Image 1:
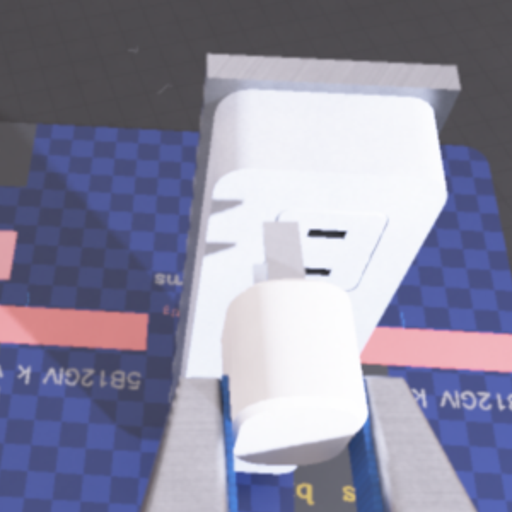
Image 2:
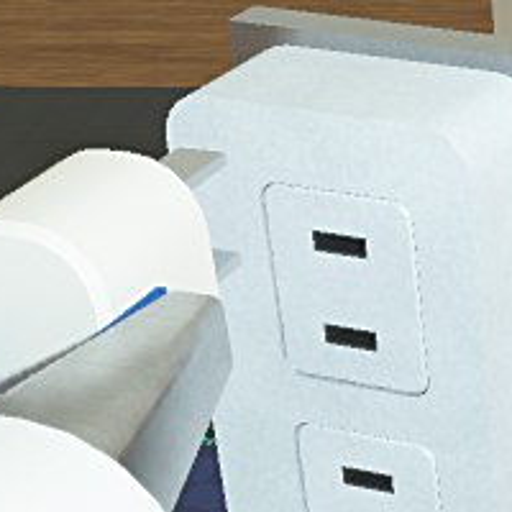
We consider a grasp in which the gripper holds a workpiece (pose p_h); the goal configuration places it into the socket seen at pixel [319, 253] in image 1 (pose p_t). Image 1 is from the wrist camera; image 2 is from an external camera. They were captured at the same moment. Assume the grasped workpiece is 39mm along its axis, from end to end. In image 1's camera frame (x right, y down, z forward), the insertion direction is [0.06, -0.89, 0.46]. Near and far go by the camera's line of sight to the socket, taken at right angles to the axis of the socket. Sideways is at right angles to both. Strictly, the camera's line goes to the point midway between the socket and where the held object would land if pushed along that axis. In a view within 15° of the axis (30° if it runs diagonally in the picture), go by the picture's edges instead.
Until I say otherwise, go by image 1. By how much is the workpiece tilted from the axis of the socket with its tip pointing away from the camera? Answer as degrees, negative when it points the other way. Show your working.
Tip at (273, 244)
30 mm back along its center line: (289, 391)
If it were straight, that would be at (278, 390)
The difference has a component of 1.4 px away from the camera
At about 2.7 px/mm, that's 1.4 / 2.7 = 0.5 mm
Its rear end leans asin(0.5 / 30) = 1° that way, so its tip points toward the camera
So: -1

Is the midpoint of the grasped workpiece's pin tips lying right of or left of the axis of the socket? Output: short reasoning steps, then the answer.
Tip at (273, 244), socket at (319, 253)
Gap along the axis ≈ 8.4 mm
Pushed straight in, it lands at (272, 207)
Its miss has a component of 44.5 px left
Scale that way ≈ 5.23 px/mm
Offset = 44.5 / 5.23 = 8.5 mm
So: left

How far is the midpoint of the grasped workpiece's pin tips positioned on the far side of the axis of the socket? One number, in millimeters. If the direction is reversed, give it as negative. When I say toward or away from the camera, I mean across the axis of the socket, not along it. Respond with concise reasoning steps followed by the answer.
Image 1: tip at (273, 244), socket at (319, 253)
Image 2: tip at (212, 204), socket at (345, 291)
Let g be the gap along the axis, d the offset away from image 1's camera, and s the offset to the right in image 1
s ≈ -8.5 mm
In image 1 it looks -2.5 mm out along the axis: 0.81 g + 0.59 d + 0.02 s = -2.5
In image 2 it looks -17.6 mm across the axis (down is positive): 0.89 d + 0.45 s = -17.6
Solving: g = 8.4 mm, d = -15.5 mm
So: -15.5
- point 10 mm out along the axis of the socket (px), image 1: (322, 294)
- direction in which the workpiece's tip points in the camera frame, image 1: [0.00, -0.89, 0.46]
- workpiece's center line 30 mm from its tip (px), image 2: (74, 309)
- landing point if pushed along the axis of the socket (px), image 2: (250, 179)

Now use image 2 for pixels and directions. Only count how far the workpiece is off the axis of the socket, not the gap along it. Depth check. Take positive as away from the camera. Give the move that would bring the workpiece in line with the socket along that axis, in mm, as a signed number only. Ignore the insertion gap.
-1.5

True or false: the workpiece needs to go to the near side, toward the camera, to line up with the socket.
True
